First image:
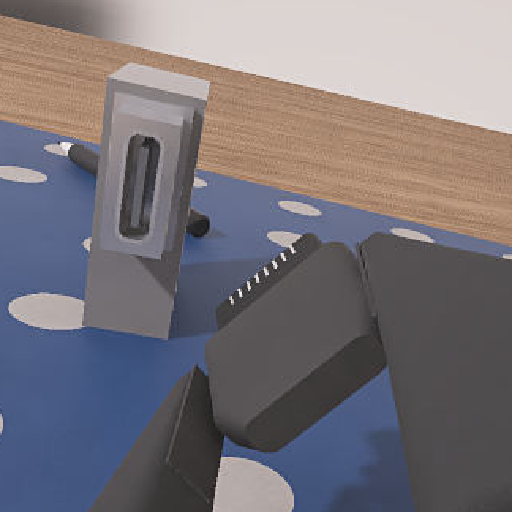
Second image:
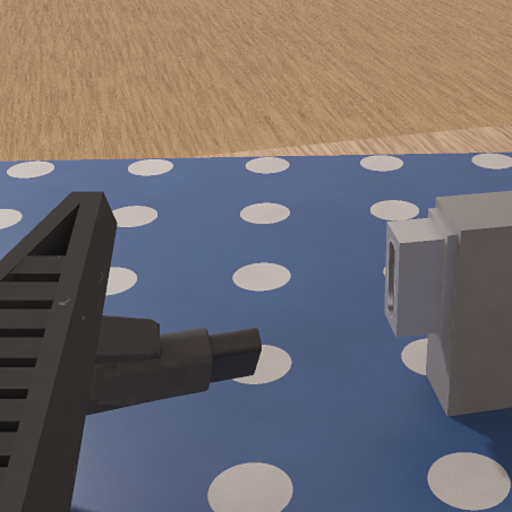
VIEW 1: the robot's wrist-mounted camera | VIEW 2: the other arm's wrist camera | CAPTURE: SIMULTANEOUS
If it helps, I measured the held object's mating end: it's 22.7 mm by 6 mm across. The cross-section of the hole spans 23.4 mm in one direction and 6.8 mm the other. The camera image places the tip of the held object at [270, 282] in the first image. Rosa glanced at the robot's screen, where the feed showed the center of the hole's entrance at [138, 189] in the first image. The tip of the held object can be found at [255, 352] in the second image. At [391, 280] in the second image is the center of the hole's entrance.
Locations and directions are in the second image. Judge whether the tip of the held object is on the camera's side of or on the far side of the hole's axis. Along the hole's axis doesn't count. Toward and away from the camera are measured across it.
Camera's side

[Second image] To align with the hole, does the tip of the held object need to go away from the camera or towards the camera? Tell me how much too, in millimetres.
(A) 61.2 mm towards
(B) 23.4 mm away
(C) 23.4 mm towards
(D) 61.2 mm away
B

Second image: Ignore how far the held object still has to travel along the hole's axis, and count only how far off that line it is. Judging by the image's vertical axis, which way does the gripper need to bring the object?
Up

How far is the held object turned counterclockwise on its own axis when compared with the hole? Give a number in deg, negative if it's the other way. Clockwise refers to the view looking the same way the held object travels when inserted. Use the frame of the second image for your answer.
-38

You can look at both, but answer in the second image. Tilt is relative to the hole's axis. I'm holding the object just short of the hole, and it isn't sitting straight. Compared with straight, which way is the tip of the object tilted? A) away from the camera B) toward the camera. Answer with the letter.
A

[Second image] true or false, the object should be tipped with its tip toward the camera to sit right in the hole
true

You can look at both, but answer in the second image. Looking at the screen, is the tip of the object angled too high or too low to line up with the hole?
Too high
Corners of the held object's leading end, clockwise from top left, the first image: [211, 311], [310, 228], [331, 253], [233, 333]
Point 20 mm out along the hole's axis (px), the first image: [127, 214]
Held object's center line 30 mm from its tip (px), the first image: [303, 363]
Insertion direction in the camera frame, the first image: [-0.08, -0.47, 0.88]
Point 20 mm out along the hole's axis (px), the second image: [322, 287]
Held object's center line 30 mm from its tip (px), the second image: [131, 373]
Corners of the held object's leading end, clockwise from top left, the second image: [257, 325], [262, 348], [253, 376], [249, 355]
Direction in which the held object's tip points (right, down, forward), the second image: [0.94, -0.14, 0.29]
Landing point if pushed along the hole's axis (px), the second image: [418, 332]
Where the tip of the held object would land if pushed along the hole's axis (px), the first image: [260, 215]

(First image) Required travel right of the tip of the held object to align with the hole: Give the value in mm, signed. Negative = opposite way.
-27.0

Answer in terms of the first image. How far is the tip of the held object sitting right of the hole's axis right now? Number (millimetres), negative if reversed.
27.0

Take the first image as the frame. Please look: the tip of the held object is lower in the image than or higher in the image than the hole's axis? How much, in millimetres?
Lower, 6.6 mm
